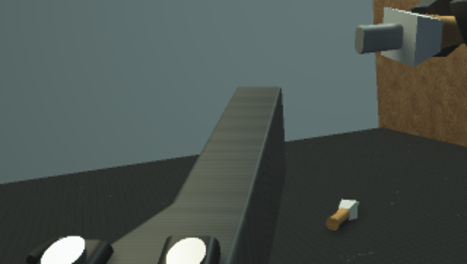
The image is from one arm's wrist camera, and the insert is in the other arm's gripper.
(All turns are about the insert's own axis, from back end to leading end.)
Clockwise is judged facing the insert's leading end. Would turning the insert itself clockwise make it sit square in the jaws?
no

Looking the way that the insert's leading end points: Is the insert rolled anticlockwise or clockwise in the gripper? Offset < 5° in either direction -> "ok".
anticlockwise
